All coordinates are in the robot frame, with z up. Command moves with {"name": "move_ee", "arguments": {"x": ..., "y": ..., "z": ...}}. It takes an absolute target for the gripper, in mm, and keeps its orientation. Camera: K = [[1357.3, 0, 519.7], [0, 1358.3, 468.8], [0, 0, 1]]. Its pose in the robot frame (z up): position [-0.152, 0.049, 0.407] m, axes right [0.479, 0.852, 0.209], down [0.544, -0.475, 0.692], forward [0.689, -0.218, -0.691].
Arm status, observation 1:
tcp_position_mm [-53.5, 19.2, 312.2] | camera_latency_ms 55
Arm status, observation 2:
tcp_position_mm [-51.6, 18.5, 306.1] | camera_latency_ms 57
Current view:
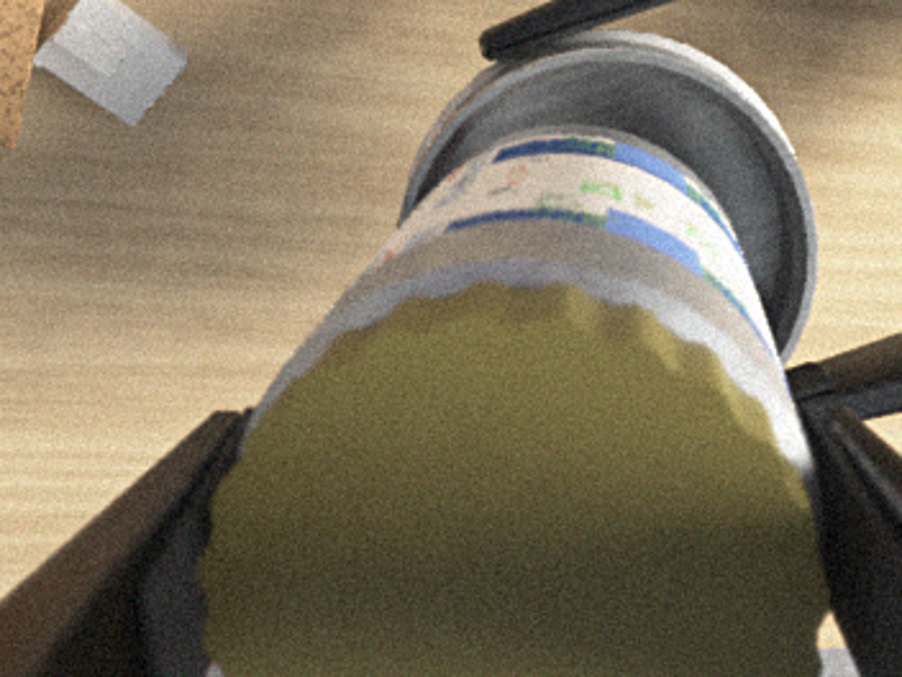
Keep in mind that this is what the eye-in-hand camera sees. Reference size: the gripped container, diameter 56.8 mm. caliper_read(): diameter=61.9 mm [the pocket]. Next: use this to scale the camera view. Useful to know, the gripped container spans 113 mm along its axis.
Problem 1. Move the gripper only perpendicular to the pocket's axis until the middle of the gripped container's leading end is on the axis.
{"name": "move_ee", "arguments": {"x": -52.4, "y": 25.7, "z": 305.7}}
